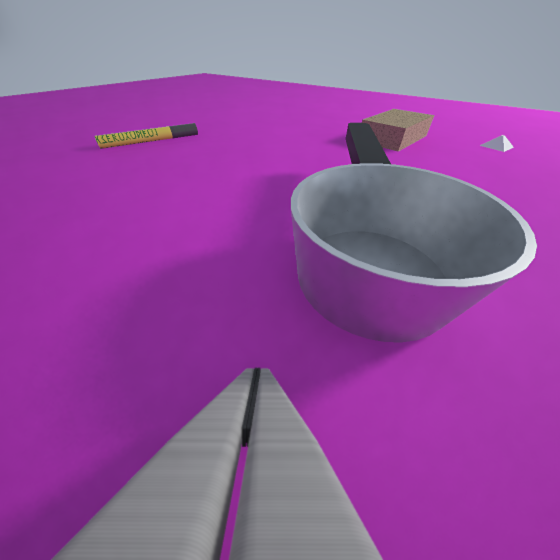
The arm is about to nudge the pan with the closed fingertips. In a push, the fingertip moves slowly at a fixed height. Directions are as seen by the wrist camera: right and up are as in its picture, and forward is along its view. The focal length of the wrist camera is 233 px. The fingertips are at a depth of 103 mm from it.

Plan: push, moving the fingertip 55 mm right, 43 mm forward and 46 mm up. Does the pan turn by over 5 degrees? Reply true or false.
false

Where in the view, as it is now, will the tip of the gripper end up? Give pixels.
[352, 273]

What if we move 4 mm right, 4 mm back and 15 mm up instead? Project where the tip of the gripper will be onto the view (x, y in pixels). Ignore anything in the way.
[265, 342]

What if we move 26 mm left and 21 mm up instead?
[198, 326]

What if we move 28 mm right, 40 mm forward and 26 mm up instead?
[309, 304]
